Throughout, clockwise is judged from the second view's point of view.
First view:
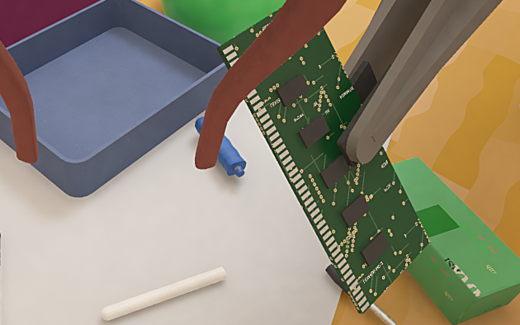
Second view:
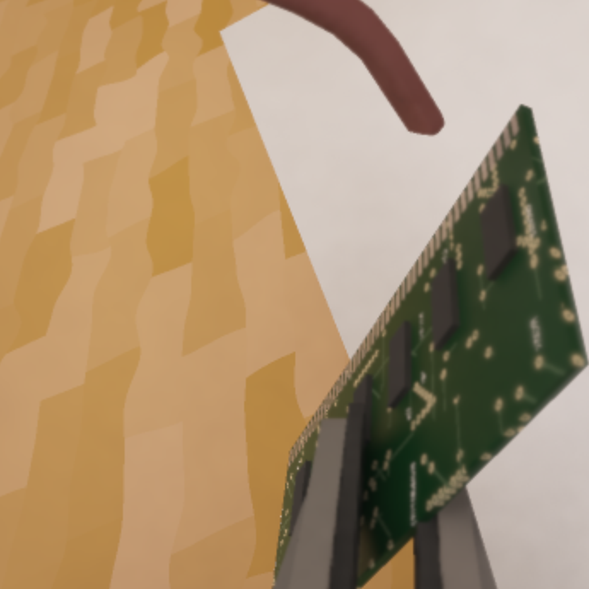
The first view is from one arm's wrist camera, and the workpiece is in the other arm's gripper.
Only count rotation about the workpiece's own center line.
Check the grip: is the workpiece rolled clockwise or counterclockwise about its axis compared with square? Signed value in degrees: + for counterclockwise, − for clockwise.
-22
